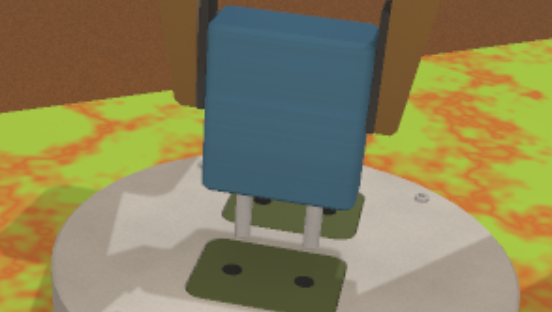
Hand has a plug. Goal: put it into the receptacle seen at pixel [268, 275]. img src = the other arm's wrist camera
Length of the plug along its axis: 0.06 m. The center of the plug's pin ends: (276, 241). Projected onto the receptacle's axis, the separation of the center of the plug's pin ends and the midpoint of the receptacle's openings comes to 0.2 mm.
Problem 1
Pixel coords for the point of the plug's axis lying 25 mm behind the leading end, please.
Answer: (283, 157)
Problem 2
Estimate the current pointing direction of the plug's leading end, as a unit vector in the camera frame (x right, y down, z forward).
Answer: [-0.06, 0.83, 0.56]
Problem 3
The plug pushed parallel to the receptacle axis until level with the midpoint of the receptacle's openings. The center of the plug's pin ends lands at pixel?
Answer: (276, 241)
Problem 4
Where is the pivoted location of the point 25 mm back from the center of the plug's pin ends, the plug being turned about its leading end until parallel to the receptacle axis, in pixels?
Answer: (283, 157)
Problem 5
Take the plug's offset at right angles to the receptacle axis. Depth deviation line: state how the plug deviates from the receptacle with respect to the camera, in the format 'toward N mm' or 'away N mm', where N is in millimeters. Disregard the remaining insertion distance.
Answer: away 17.5 mm
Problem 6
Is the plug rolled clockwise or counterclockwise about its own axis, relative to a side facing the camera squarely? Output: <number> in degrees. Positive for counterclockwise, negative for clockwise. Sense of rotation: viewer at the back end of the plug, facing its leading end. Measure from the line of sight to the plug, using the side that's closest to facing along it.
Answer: -8
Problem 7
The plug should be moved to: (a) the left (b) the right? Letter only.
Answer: a
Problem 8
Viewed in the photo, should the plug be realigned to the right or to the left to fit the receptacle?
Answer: Left
